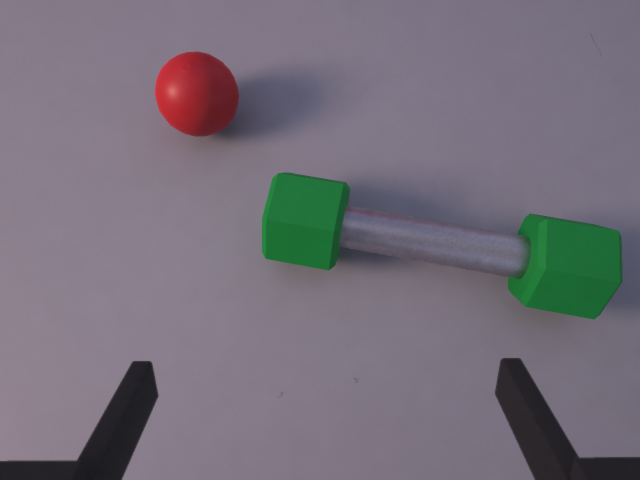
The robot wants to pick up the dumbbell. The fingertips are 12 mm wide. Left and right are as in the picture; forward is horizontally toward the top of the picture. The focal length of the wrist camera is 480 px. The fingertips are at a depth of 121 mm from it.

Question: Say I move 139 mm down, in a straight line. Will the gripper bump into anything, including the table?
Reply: No

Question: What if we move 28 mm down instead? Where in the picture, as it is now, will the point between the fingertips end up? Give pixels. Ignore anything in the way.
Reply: [325, 384]

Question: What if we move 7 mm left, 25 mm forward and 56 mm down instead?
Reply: [306, 322]
